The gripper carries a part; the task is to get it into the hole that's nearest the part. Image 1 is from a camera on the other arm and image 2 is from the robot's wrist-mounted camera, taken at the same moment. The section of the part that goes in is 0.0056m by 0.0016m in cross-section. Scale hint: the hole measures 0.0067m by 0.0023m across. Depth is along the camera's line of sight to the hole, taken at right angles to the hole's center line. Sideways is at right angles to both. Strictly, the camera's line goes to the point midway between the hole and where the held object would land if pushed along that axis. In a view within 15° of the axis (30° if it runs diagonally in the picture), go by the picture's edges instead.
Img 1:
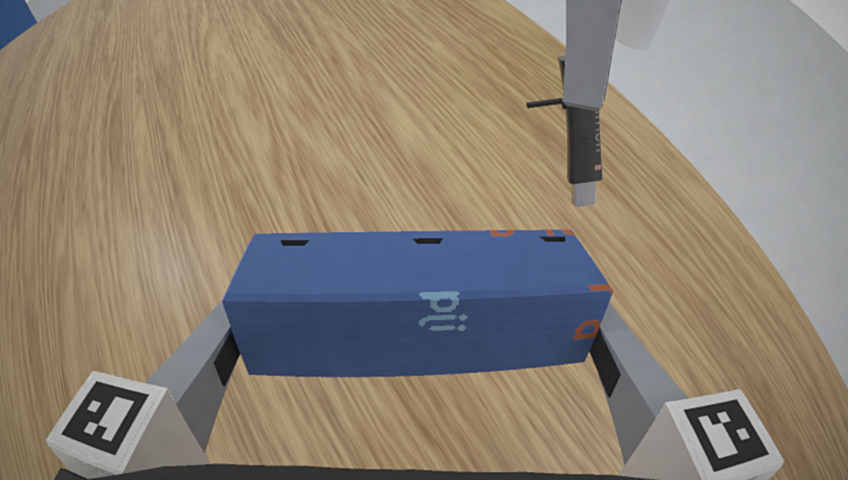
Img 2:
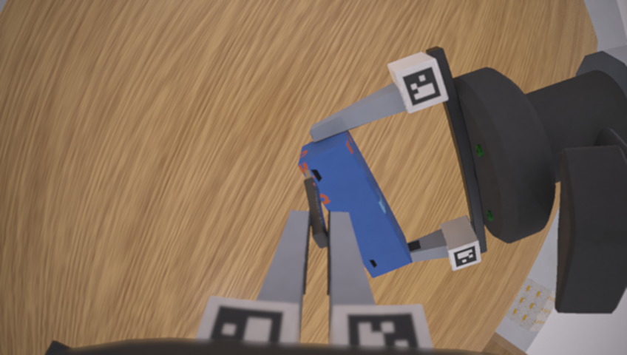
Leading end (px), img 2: [309, 174]
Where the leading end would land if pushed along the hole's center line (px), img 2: [310, 164]
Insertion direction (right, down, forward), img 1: [-0.04, 0.84, 0.53]
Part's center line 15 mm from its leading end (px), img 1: [583, 140]
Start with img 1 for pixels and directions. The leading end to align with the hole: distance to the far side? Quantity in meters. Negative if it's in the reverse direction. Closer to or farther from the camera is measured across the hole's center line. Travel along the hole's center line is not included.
-0.0024
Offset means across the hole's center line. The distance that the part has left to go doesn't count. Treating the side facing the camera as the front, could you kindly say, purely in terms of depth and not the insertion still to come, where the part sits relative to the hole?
Behind it
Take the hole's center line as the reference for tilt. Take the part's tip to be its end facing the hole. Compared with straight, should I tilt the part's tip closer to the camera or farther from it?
Closer to the camera.
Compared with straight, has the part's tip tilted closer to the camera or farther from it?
Farther from the camera.
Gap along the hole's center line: 0.0089 m
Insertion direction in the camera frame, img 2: [0.05, -0.46, 0.88]
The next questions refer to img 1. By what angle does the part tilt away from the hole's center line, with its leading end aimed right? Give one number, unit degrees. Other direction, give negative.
12
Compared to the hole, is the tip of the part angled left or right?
Right.
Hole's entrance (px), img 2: [317, 174]
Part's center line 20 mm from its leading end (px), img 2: [316, 212]
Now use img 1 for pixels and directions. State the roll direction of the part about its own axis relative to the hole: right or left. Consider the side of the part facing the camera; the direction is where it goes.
Left
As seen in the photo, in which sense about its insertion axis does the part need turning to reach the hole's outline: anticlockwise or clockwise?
anticlockwise
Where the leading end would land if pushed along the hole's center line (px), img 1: [575, 239]
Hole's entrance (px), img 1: [554, 239]
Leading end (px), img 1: [584, 204]
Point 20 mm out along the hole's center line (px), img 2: [314, 201]
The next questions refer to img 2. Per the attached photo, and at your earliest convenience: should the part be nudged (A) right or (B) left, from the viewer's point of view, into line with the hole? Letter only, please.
A
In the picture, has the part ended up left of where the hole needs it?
Yes
